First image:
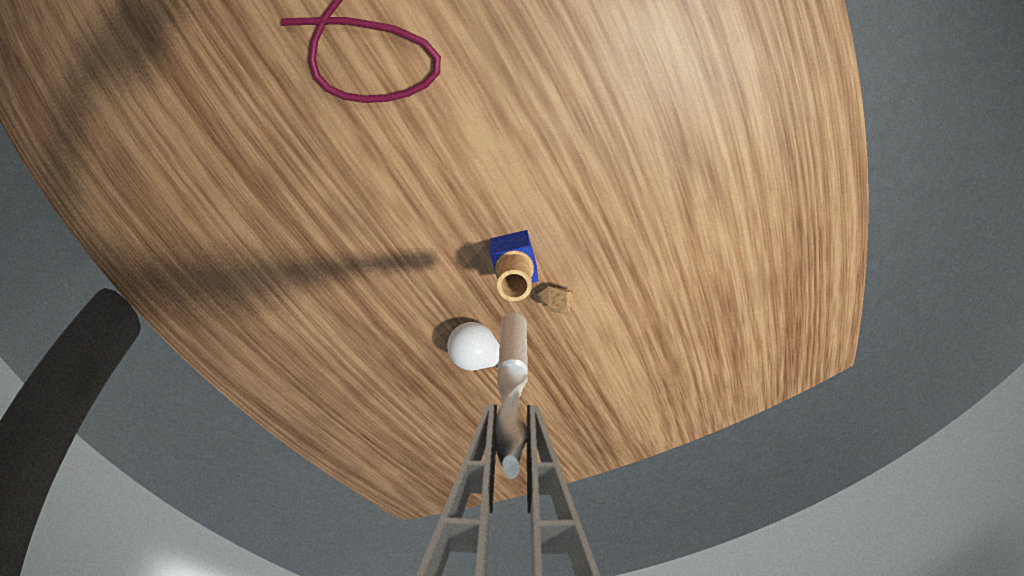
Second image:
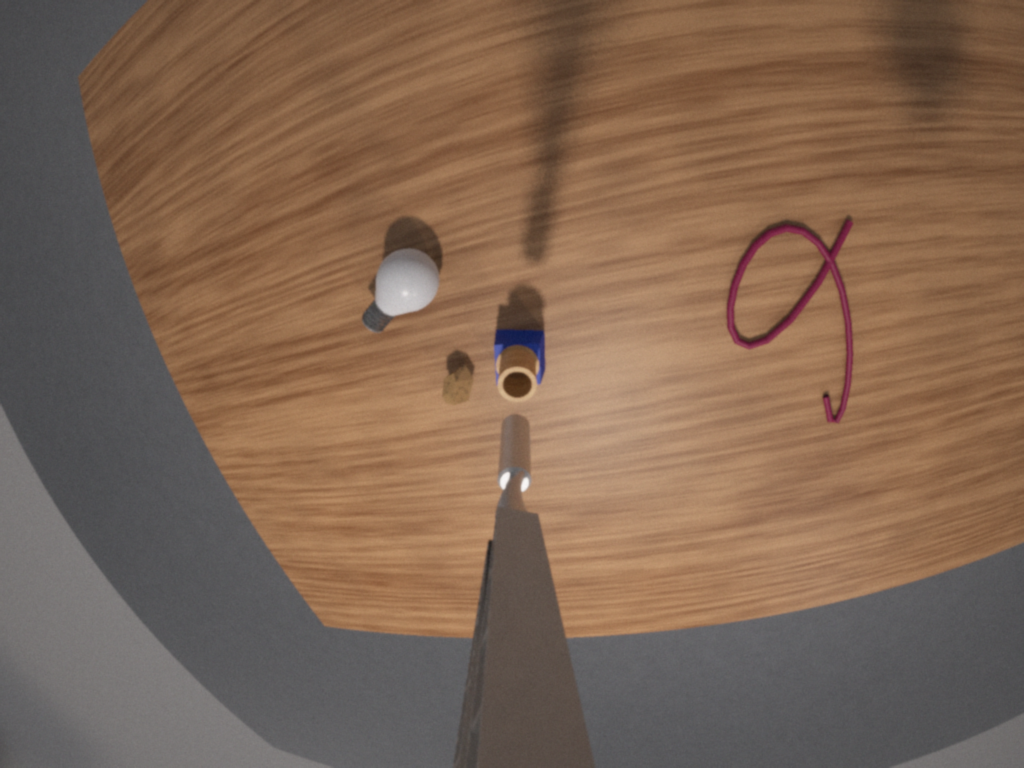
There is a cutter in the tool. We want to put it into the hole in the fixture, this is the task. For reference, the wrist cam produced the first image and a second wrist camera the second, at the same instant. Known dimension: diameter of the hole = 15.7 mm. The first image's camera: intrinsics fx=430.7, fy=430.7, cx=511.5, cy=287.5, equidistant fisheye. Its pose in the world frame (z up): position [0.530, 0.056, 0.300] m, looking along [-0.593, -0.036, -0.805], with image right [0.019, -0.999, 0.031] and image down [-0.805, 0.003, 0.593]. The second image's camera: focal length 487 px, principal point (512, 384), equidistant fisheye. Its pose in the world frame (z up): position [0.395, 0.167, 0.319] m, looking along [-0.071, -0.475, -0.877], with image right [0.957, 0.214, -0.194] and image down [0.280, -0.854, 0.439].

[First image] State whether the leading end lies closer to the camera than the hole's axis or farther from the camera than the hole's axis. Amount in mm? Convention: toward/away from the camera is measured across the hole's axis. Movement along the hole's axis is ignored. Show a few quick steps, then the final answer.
The first image: leading end at (513, 322), hole at (514, 285)
The second image: leading end at (515, 425), hole at (517, 384)
Let g be the gap along the axis, d the offset away from the first image's camera, and s the offset to the right in the first image
s ≈ 0.0 mm
In the first image it looks 18.6 mm out along the axis: 0.44 g + 0.9 d = 18.6
In the second image it looks 18.1 mm out along the axis: 0.44 g - 0.18 d + 0.88 s = 18.1
Solving: g = 41.3 mm, d = 0.5 mm
So: Farther, 0.5 mm
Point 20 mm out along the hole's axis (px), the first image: (514, 301)
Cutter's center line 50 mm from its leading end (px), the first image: (512, 384)
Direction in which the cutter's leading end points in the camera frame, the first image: [0.01, -0.45, 0.89]
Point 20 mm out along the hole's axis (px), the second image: (516, 402)
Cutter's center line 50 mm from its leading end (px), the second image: (514, 495)
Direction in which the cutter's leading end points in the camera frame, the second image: [0.02, -0.44, 0.90]
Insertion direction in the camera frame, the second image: [0.02, -0.44, 0.90]
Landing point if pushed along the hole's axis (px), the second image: (516, 384)
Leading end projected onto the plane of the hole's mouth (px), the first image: (514, 286)
